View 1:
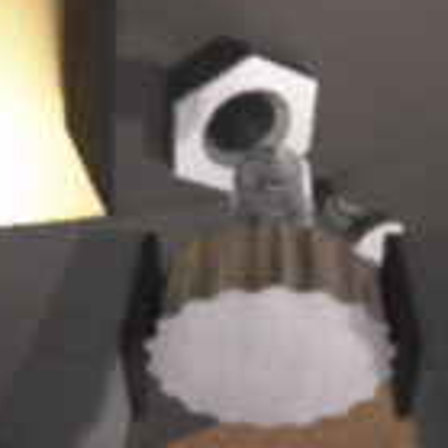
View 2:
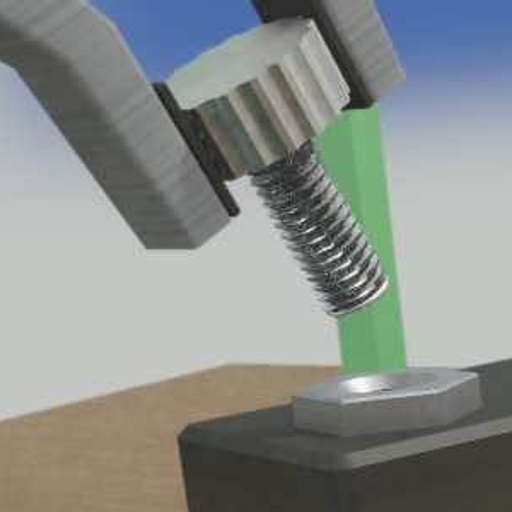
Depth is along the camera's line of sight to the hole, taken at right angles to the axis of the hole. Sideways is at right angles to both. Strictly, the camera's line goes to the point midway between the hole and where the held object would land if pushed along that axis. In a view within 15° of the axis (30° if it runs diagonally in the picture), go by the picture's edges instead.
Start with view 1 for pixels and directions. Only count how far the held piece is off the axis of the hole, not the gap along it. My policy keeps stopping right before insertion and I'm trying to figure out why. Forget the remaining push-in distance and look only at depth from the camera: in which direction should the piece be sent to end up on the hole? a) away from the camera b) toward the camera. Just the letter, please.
a

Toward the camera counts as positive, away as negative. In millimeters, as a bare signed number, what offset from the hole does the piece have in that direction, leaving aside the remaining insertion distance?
2

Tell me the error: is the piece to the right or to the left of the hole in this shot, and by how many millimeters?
To the left, 2 millimeters

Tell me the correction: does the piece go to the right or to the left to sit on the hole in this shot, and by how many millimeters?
To the right, 2 millimeters

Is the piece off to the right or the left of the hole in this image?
The left

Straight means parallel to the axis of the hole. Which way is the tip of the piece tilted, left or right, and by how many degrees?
Right, 23 degrees

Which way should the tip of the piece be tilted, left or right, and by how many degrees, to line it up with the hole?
Left, 23 degrees

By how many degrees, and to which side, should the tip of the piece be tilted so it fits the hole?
23° to the left

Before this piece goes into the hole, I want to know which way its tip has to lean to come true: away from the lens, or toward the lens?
Toward the lens

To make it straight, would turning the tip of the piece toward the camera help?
Yes
